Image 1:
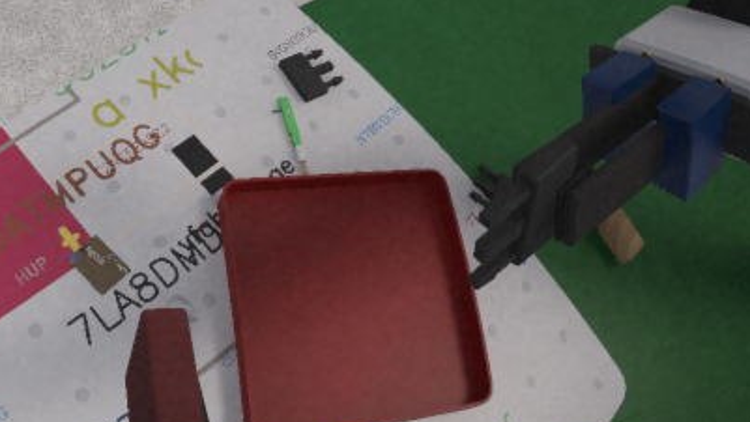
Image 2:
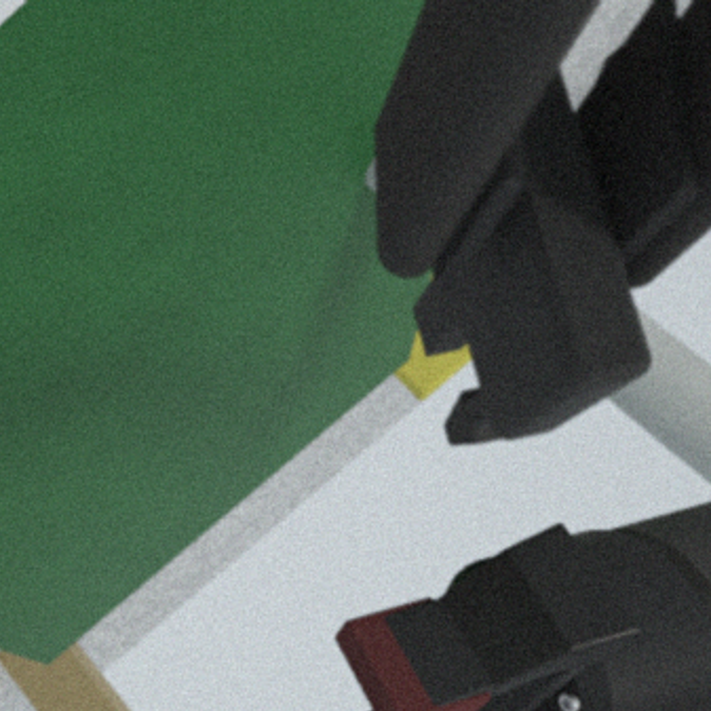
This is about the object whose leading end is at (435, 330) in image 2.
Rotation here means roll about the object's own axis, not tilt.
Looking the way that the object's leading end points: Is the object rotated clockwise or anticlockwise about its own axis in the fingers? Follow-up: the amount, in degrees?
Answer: 14° anticlockwise
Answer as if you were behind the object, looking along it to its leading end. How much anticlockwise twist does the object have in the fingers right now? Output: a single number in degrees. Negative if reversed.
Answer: 14
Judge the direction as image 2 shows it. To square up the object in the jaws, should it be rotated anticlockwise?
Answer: No
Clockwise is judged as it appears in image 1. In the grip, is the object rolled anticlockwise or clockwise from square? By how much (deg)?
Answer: 14° clockwise
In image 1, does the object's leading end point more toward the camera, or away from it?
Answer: Toward
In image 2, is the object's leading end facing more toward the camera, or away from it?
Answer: Away
